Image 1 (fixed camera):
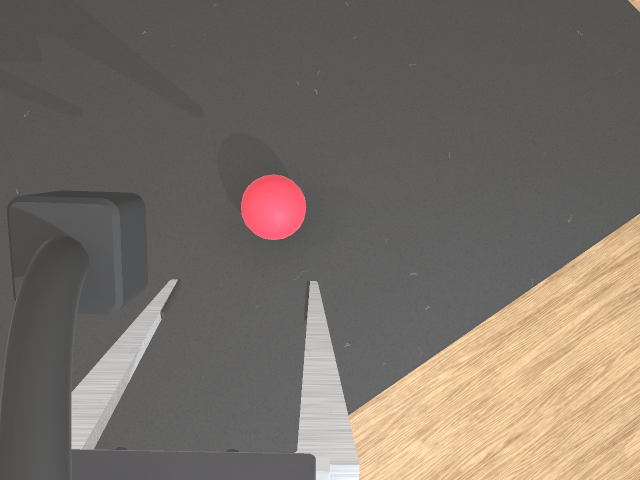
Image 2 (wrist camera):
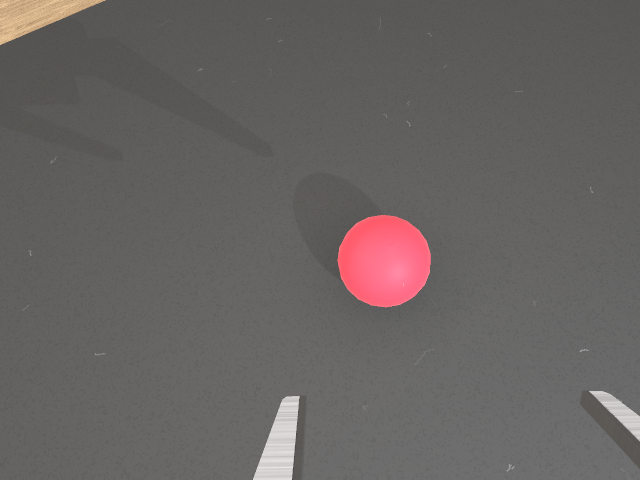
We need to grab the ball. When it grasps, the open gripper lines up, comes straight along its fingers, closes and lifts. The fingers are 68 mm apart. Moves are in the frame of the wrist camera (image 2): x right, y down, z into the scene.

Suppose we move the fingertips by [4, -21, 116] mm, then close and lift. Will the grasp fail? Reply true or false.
false
